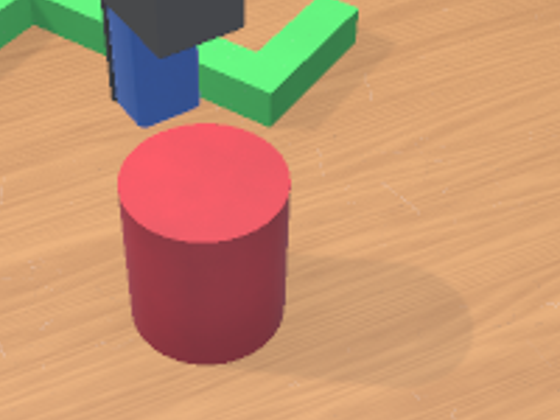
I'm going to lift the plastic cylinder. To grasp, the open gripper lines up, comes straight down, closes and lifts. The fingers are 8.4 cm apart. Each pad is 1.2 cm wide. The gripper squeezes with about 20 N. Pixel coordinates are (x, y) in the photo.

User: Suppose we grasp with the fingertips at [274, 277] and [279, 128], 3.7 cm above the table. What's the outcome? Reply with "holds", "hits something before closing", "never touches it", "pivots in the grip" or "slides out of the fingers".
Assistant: hits something before closing
